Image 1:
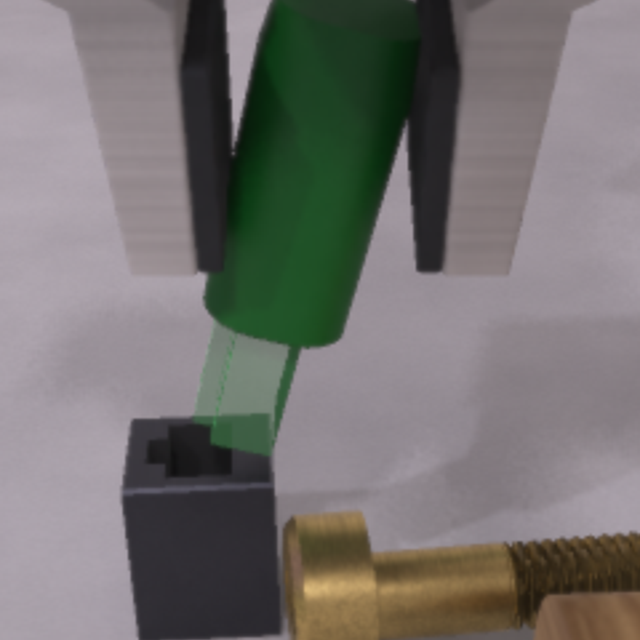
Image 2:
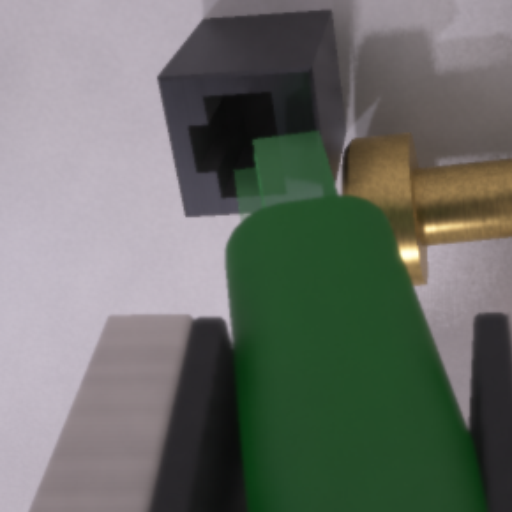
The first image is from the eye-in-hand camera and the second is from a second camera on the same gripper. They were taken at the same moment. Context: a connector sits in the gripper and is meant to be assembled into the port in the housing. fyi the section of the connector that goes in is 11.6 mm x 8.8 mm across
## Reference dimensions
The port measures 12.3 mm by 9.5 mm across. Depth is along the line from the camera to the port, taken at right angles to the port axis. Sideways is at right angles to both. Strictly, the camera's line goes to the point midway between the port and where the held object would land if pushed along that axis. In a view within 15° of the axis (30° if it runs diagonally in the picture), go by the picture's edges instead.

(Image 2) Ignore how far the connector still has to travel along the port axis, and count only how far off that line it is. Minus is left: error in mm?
5.7 mm

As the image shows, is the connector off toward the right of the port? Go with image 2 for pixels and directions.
Yes

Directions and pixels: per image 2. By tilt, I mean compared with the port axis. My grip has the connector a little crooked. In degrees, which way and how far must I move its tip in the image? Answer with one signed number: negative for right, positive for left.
-16°

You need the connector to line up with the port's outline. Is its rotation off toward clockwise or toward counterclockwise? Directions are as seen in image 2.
It's off toward clockwise.

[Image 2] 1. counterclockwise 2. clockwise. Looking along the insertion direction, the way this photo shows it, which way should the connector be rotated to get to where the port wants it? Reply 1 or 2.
1

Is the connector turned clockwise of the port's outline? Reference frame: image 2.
Yes.
